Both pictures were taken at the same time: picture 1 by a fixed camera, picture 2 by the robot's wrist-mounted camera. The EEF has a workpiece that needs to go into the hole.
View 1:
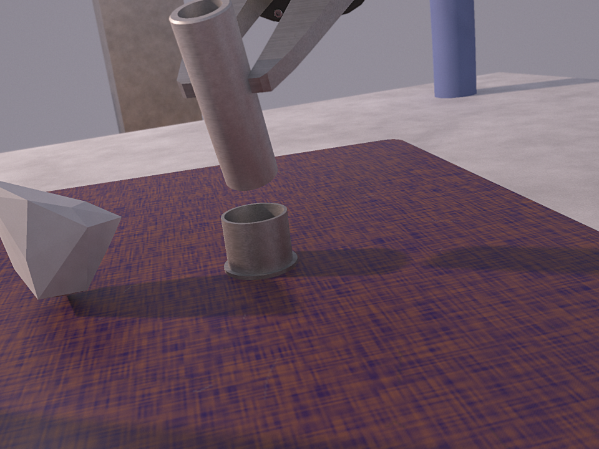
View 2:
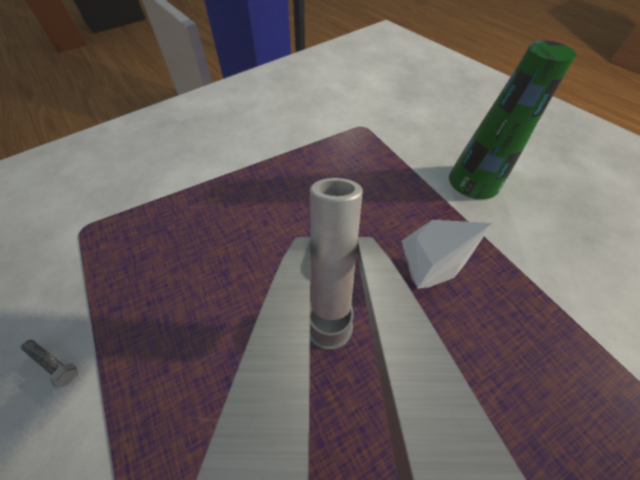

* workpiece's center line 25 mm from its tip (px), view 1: (236, 124)
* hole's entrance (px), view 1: (254, 212)
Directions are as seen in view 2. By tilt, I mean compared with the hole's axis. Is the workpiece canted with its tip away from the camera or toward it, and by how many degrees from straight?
Tip toward the camera, 21°
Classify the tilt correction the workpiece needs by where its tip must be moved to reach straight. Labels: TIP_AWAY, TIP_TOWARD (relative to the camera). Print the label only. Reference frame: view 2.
TIP_AWAY
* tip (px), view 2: (330, 304)
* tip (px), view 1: (251, 174)
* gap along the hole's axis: 1.69 cm
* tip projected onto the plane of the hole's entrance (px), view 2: (329, 315)
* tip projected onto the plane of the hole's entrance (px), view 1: (256, 211)
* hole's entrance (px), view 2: (330, 312)
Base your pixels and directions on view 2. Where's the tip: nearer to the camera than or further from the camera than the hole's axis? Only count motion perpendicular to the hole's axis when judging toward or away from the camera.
nearer
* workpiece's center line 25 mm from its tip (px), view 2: (332, 271)
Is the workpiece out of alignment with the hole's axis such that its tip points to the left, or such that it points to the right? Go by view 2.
right
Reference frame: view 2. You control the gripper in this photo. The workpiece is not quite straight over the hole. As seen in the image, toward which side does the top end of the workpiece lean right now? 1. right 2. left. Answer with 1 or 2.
2
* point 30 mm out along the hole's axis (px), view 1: (244, 145)
